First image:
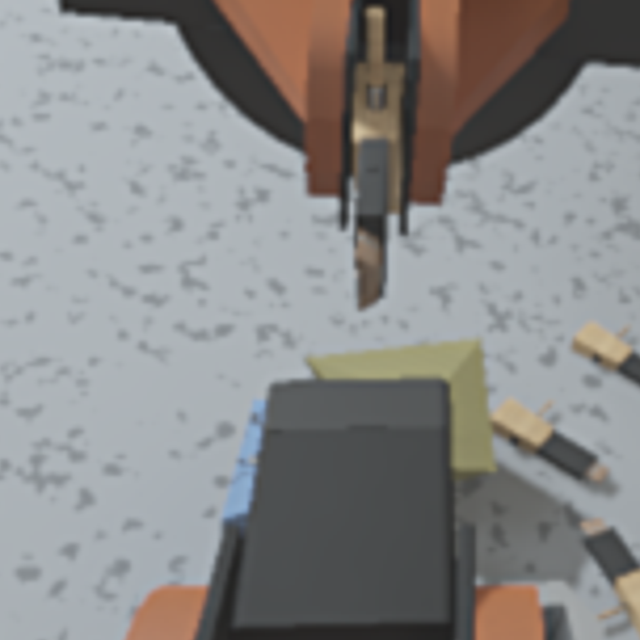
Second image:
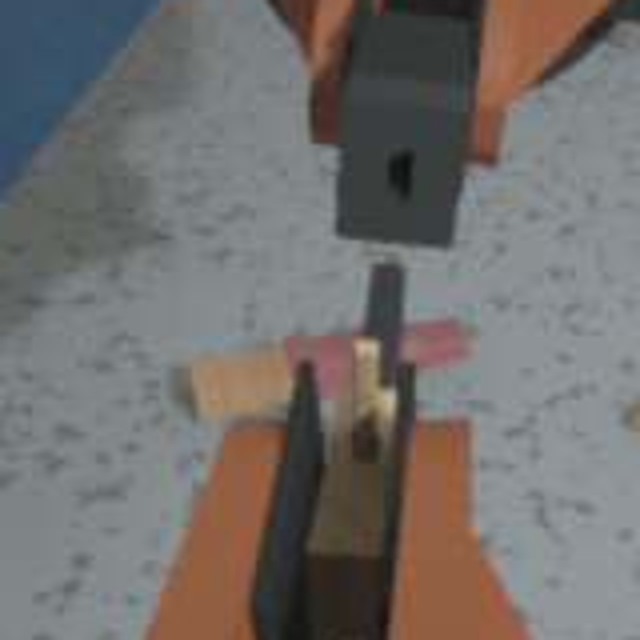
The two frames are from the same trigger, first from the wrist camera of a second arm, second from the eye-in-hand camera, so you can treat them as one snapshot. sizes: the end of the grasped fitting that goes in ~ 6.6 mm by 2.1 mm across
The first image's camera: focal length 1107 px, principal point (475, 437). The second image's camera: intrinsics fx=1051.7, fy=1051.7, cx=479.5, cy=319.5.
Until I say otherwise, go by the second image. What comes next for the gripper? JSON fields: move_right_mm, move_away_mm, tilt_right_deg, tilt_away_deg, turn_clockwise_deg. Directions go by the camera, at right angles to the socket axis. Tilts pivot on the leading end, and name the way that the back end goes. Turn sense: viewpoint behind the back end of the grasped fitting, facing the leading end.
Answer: {"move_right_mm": -0.5, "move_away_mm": 2.8, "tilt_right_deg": 0, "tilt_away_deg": 0, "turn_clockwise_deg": 2}
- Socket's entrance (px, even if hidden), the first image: (366, 466)
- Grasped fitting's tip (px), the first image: (367, 286)
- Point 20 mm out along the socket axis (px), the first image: (374, 323)
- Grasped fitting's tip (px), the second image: (391, 276)
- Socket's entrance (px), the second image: (399, 177)
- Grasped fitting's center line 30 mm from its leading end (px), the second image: (361, 516)
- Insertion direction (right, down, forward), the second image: [0.01, -0.63, 0.77]
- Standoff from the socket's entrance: 22.4 mm
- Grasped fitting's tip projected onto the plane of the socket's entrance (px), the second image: (406, 157)
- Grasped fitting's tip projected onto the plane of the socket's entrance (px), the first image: (357, 442)
